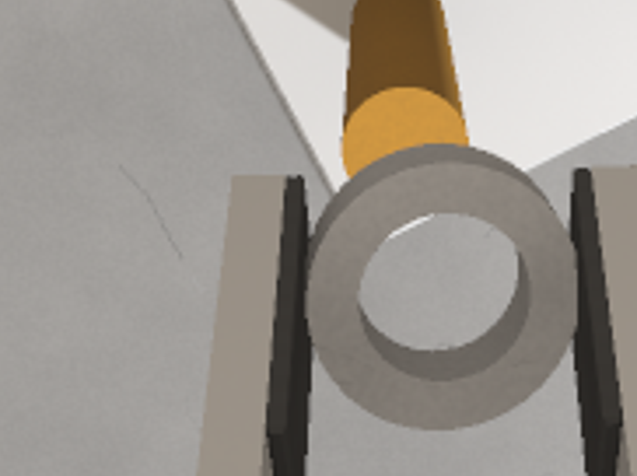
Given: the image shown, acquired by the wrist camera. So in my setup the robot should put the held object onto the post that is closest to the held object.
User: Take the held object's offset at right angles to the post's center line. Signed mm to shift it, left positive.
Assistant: 2.2 mm
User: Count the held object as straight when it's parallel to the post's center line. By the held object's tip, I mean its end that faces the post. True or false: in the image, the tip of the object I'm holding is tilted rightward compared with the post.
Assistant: False
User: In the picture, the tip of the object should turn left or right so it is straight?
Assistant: right
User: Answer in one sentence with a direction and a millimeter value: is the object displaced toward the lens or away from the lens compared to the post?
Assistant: It is displaced 2.7 mm away from the lens.
